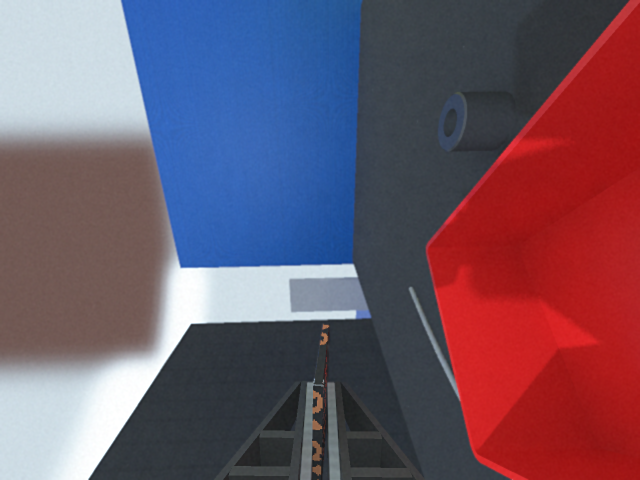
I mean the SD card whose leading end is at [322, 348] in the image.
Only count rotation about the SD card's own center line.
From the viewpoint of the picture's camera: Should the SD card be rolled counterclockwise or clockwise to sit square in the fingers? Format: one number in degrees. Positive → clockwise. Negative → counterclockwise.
-5
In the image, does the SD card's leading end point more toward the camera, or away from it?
toward
